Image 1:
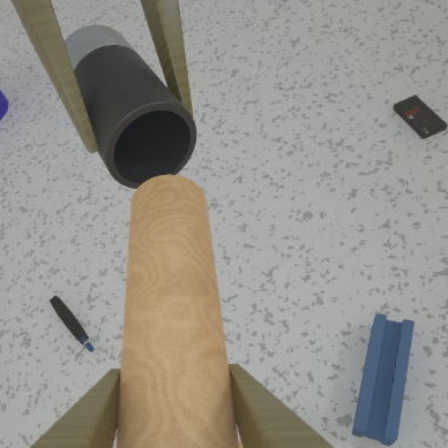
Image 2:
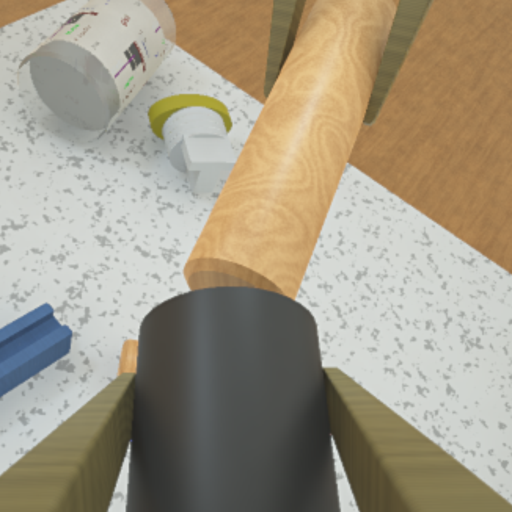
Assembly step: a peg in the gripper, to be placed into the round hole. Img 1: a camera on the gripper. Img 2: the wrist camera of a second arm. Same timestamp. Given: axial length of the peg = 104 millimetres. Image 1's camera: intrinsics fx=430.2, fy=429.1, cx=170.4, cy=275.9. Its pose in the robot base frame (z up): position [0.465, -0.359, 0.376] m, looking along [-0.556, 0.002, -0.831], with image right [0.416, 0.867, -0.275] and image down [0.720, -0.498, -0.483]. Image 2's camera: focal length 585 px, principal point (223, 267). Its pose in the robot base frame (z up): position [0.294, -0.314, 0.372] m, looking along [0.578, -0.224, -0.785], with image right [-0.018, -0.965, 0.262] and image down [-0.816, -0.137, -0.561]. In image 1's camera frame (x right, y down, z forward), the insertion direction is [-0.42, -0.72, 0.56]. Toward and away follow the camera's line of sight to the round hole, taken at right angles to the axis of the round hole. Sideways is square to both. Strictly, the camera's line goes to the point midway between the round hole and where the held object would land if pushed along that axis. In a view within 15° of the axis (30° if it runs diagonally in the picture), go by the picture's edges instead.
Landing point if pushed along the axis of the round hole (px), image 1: (151, 177)
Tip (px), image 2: (232, 299)
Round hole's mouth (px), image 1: (153, 149)
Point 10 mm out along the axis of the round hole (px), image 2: (226, 290)

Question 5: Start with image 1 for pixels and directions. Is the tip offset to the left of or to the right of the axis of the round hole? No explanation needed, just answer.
Left

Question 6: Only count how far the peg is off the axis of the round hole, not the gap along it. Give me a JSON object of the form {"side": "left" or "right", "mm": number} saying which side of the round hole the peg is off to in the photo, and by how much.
{"side": "left", "mm": 6}

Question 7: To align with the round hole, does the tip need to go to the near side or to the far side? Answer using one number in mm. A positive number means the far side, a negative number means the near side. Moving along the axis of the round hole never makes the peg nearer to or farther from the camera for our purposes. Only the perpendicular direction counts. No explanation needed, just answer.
-10

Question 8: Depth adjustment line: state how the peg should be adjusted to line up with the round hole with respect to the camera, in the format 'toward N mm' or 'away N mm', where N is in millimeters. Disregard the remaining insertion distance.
toward 10 mm
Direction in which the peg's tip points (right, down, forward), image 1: [-0.02, -0.74, 0.68]

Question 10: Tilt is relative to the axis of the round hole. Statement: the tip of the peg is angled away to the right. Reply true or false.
true

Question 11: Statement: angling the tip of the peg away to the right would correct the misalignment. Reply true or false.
false
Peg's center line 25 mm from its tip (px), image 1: (170, 253)
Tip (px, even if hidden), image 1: (168, 203)
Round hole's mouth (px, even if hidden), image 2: (228, 333)
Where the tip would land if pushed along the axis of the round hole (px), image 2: (234, 360)

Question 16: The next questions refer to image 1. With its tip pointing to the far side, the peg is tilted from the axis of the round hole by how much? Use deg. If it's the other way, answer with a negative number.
15.0
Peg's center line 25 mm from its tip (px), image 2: (270, 213)
